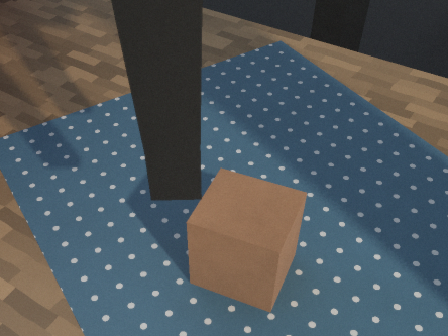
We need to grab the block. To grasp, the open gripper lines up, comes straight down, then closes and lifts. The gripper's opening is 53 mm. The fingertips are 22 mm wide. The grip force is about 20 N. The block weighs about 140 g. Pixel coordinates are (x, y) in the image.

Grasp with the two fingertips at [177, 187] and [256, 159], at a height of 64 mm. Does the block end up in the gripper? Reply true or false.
false
